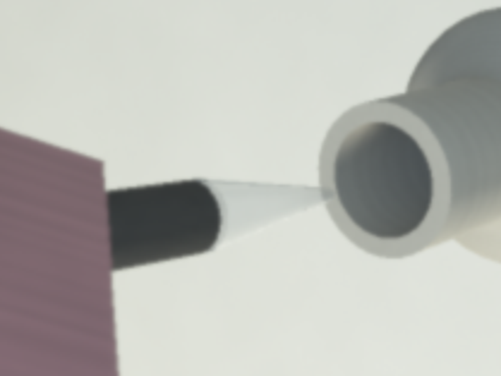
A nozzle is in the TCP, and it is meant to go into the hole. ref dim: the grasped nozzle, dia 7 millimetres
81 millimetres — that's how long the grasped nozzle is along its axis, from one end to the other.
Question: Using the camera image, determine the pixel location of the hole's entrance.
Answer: (382, 180)

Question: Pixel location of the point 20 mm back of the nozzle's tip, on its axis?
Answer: (203, 215)

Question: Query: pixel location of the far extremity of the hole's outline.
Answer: (337, 194)

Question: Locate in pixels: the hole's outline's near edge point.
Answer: (429, 165)

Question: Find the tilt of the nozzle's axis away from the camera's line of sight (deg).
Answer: 36

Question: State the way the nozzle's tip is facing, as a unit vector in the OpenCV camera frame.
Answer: [0.64, -0.09, 0.77]

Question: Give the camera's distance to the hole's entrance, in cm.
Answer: 14.4 cm

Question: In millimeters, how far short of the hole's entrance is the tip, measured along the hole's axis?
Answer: 9 mm

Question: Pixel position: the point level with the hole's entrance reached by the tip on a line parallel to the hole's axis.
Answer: (380, 178)

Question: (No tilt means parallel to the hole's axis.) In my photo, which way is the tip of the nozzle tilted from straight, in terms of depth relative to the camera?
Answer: Away from the camera

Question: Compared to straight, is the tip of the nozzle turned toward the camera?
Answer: No

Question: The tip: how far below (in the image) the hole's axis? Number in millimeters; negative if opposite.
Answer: 0

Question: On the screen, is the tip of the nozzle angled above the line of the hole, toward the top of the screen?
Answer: No

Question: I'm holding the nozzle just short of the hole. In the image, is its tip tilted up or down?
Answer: Down
